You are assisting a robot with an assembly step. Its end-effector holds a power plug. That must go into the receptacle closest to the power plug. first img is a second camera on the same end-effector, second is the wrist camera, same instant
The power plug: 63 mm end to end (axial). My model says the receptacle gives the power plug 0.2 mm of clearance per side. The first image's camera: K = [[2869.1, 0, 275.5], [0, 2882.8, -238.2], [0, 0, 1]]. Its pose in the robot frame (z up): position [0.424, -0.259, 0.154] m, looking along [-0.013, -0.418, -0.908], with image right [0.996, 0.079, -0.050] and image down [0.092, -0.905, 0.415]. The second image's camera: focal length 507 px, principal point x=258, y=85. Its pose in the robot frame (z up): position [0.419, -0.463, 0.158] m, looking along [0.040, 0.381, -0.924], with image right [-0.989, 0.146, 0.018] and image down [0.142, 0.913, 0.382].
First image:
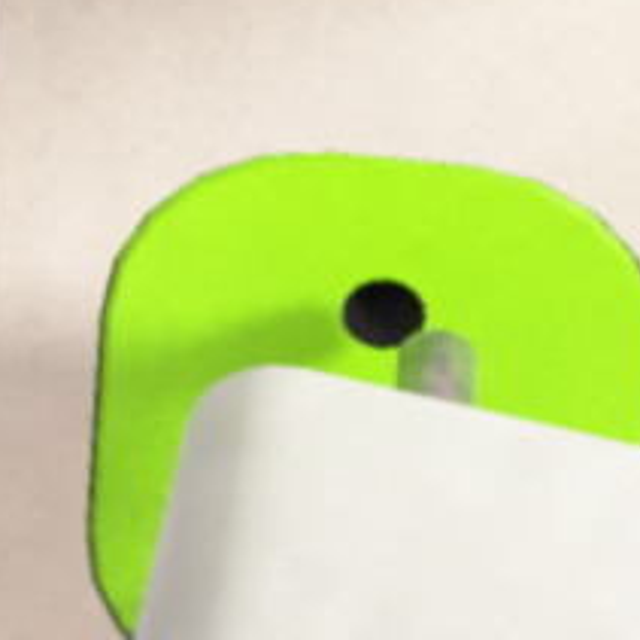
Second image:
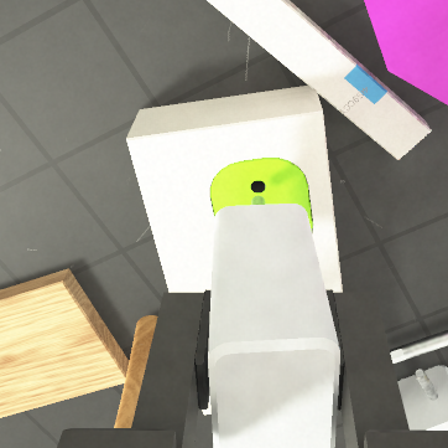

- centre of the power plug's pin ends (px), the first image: x=397, y=491
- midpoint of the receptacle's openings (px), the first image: x=368, y=451
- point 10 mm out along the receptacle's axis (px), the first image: x=364, y=569
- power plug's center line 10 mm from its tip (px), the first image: x=387, y=618
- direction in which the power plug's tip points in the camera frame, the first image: [0.09, -0.43, 0.90]
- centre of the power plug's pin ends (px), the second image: x=258, y=226
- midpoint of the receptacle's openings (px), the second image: x=262, y=211
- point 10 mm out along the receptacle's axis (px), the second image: x=263, y=231
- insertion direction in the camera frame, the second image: [-0.02, -0.38, 0.92]
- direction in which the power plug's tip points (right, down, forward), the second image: [-0.05, -0.36, 0.93]
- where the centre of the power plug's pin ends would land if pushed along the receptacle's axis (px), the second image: x=258, y=216
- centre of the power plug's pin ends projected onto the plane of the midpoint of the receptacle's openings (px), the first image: x=398, y=431

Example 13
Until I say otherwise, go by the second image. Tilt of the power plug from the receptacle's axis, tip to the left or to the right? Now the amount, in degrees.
2 degrees left

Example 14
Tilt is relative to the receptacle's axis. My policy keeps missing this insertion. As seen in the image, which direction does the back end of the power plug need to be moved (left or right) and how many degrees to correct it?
Left, 2 degrees

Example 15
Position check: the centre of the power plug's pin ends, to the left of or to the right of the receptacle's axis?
left

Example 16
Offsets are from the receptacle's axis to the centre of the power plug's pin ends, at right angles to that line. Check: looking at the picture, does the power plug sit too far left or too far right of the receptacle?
Too far left

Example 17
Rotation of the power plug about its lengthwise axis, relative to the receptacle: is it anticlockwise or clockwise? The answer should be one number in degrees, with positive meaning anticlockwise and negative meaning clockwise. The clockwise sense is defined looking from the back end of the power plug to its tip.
-8

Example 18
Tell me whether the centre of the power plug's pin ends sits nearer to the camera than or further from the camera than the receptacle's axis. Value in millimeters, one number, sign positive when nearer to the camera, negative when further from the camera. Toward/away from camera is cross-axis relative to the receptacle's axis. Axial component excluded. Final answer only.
-1.8

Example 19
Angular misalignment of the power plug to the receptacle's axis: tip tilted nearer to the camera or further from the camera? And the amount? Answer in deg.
1 degree further

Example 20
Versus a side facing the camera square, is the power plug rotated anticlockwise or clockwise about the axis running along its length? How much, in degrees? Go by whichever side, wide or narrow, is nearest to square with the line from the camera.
3 degrees clockwise

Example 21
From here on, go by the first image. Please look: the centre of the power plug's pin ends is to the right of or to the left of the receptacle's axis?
right

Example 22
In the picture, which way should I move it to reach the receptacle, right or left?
left
